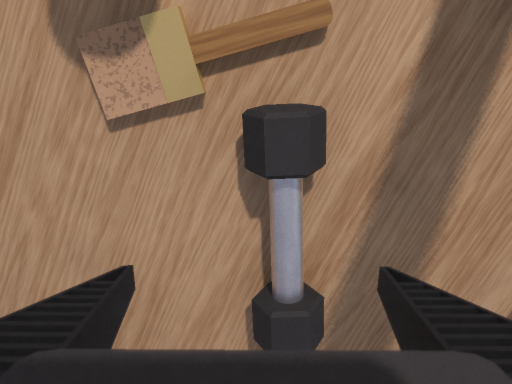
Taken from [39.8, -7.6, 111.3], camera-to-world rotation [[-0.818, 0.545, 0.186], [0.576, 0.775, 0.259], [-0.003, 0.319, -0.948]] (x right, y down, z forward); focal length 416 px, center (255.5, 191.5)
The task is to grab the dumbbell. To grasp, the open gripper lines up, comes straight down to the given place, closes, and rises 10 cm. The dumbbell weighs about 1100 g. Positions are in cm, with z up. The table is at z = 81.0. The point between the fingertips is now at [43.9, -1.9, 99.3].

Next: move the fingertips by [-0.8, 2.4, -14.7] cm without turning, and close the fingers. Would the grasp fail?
Yes.

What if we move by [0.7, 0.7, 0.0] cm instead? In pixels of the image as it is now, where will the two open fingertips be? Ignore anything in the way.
[131, 302] and [369, 303]

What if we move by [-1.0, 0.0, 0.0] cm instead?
[158, 260] and [406, 262]

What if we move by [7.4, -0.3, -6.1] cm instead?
[51, 285] and [211, 285]

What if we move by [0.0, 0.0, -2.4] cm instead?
[151, 245] and [361, 246]

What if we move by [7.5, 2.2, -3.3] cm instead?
[59, 359] and [237, 360]

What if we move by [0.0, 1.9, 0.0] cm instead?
[170, 317] and [406, 318]

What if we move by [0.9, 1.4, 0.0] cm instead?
[140, 319] and [375, 320]
